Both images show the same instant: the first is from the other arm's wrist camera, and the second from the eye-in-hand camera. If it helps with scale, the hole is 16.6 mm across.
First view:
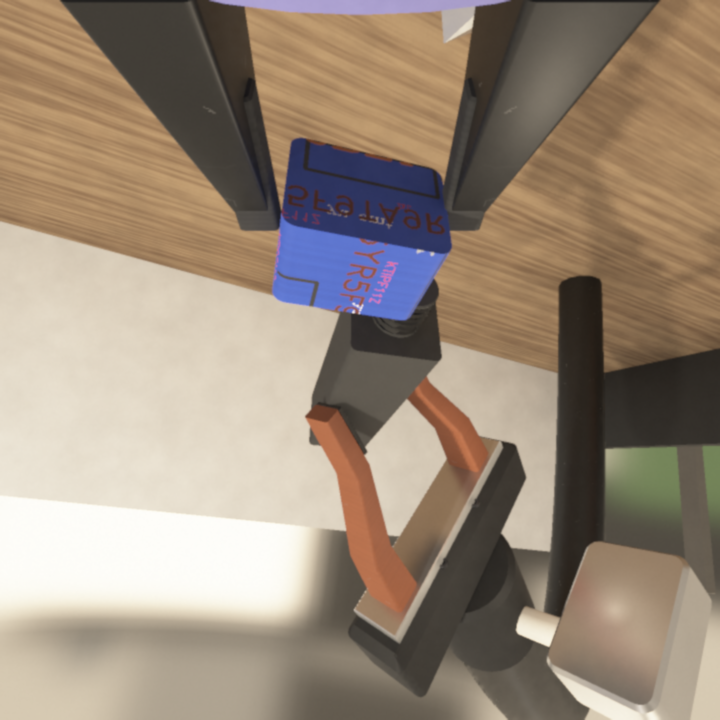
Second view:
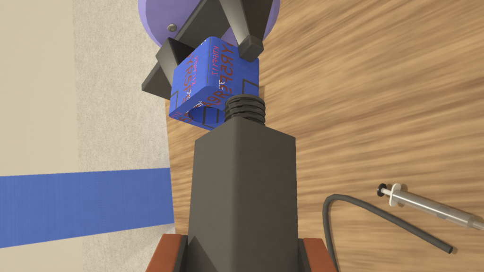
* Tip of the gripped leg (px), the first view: [413, 284]
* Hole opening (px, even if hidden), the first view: [326, 265]
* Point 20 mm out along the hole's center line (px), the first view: [314, 311]
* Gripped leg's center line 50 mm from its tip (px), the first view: [366, 369]
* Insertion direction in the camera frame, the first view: [0.25, -0.48, -0.84]
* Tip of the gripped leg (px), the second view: [245, 103]
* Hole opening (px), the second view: [206, 115]
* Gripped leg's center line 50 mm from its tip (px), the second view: [242, 234]
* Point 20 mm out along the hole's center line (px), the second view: [203, 158]
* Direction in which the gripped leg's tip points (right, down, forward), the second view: [0.03, -0.91, 0.42]
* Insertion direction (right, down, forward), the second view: [0.02, -0.91, 0.41]
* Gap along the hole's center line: 0.0040 m
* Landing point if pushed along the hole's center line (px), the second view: [245, 94]
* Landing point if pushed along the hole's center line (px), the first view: [418, 274]
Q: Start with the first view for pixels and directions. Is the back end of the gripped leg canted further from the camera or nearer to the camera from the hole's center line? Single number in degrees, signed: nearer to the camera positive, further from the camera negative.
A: 0
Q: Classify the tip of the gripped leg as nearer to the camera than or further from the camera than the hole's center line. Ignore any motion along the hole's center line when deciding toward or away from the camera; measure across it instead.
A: Further
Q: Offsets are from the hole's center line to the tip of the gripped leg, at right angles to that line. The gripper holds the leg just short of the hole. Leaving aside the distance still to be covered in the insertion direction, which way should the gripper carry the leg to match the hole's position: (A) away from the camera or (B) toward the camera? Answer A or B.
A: B
